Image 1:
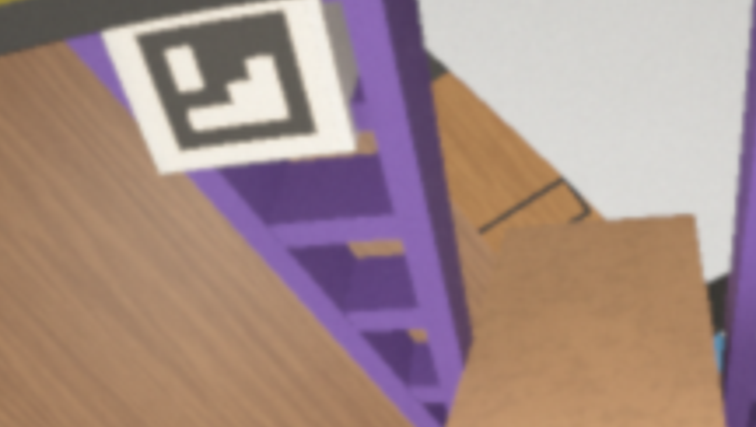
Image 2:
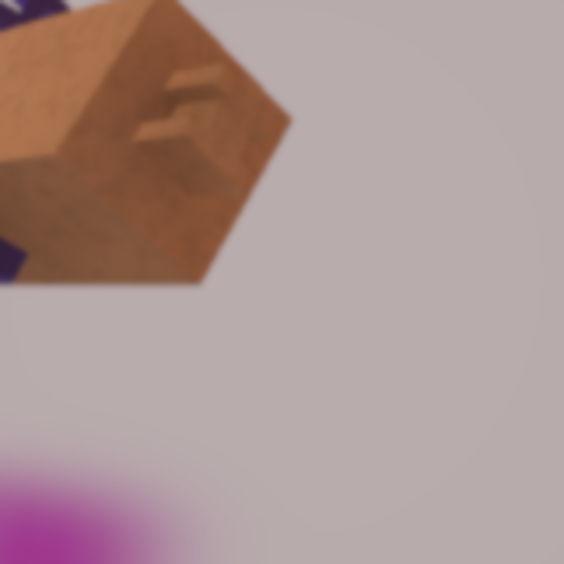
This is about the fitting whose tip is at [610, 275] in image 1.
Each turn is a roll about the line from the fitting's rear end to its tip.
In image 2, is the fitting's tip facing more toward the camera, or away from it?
toward
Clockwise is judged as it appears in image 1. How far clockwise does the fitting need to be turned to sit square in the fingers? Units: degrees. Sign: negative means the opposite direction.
4
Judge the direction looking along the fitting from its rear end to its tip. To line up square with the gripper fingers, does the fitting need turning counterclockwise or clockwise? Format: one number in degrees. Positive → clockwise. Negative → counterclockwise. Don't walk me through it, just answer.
4
